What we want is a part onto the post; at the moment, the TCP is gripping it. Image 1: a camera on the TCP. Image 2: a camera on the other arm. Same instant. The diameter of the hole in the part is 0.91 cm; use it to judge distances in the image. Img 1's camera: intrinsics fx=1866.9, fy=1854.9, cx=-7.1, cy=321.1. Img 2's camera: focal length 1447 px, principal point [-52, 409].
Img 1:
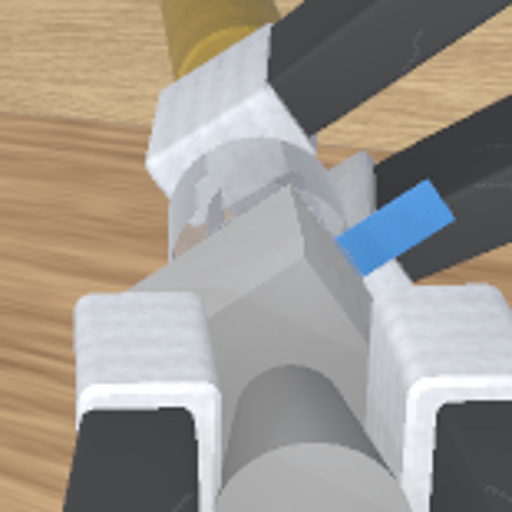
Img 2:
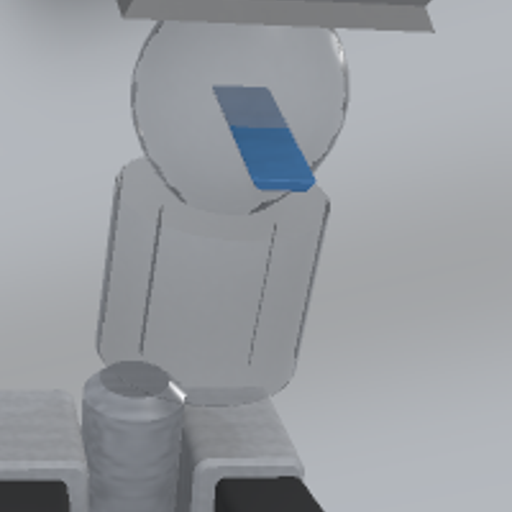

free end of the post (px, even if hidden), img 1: [285, 246]
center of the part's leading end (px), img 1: [254, 219]
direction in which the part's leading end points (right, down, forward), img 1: [0.07, -0.37, 0.93]
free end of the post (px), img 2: [134, 378]
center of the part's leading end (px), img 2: [194, 353]
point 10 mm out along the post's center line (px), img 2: [142, 272]
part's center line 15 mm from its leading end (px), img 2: [222, 186]
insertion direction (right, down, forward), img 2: [0.01, 0.83, 0.56]
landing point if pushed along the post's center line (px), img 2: [192, 375]
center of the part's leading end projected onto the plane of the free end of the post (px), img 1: [252, 211]
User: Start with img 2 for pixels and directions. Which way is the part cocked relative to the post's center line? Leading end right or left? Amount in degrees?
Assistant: 3° left
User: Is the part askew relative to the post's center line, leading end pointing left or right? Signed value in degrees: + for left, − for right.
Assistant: 3
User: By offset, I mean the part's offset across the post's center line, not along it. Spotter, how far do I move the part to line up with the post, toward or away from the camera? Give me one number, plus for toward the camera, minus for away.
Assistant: +1.3 mm
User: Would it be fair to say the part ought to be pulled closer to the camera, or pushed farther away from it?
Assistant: pulled
